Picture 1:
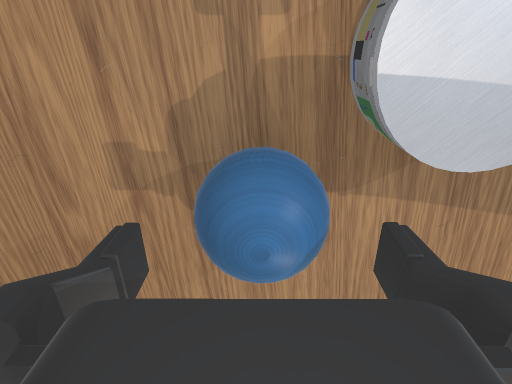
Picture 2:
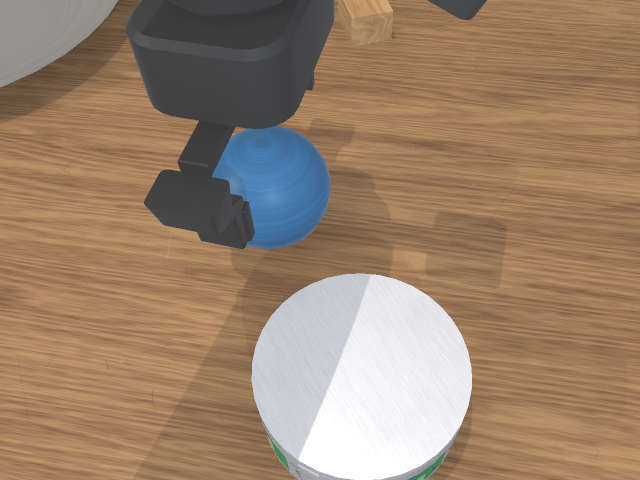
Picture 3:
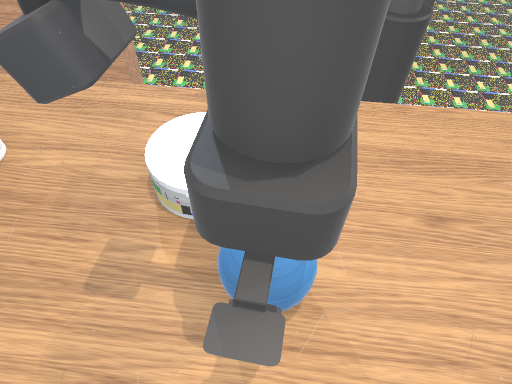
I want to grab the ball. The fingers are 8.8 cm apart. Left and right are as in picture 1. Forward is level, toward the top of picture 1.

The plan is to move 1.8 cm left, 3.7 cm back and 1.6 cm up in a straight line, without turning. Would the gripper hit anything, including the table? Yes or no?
No
